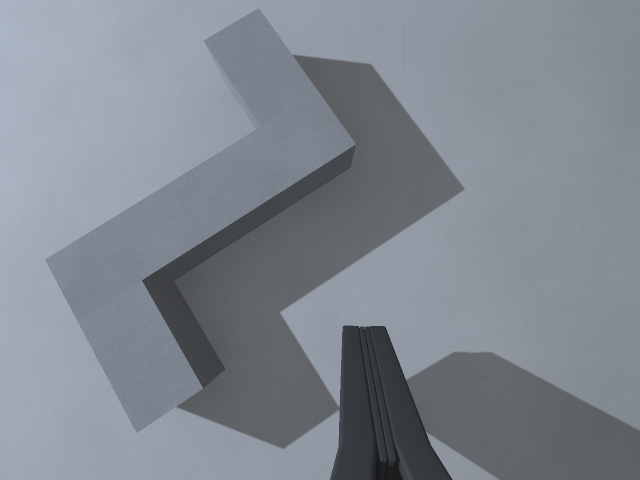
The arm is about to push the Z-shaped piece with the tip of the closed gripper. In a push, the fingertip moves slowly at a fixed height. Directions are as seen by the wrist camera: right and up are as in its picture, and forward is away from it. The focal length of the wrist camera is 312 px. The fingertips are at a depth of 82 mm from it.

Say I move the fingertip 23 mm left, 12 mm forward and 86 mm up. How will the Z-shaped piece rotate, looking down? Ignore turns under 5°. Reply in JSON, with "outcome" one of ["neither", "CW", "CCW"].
{"outcome": "CCW"}
